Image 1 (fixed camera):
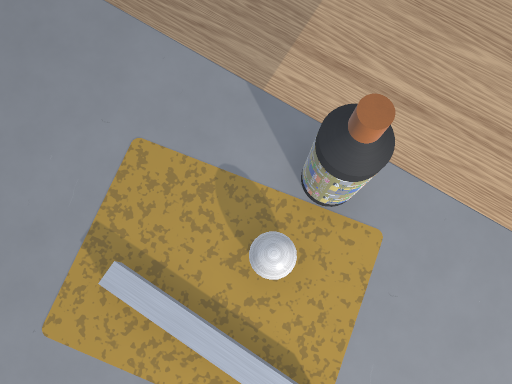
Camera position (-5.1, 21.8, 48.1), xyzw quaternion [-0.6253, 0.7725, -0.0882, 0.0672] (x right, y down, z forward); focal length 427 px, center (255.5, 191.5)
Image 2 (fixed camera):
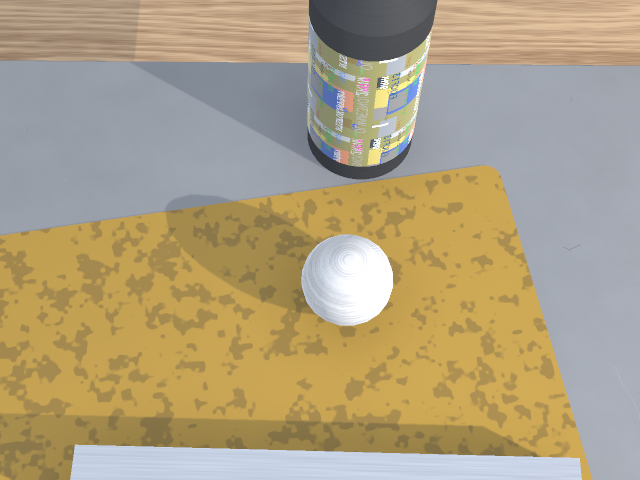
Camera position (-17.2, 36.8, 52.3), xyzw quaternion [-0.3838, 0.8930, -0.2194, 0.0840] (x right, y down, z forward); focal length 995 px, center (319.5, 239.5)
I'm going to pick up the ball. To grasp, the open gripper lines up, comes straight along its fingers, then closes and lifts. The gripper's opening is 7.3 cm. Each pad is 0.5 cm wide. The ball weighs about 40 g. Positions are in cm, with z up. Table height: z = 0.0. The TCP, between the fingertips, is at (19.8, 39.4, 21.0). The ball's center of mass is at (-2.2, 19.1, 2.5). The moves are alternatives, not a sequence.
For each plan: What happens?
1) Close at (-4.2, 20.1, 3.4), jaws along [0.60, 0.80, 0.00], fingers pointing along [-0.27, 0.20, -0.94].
It slips out as the fingers close.
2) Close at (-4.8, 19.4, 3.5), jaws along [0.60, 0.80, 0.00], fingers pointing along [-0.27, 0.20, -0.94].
A finger catches its edge, and pushes it aside.
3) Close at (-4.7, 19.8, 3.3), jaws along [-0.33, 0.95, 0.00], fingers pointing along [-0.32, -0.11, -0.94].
A finger catches its edge, and pushes it aside.
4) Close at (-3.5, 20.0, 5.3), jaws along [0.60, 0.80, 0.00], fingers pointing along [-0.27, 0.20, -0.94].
The fingers miss it, and close on air.
